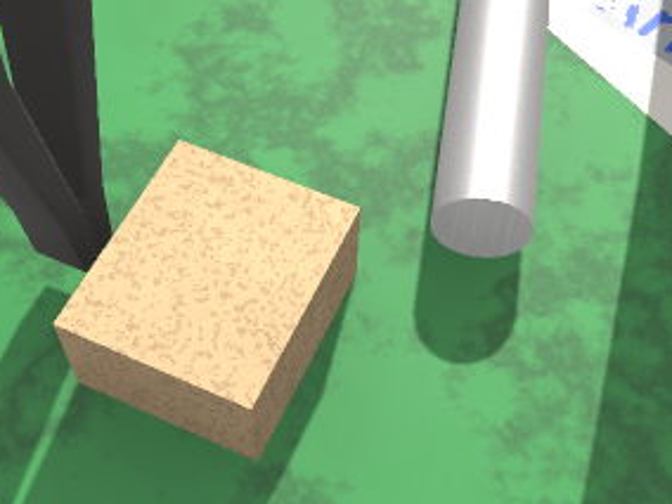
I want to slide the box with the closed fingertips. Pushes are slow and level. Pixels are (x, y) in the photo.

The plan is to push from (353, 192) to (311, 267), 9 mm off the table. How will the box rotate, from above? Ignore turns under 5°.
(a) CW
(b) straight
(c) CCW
a
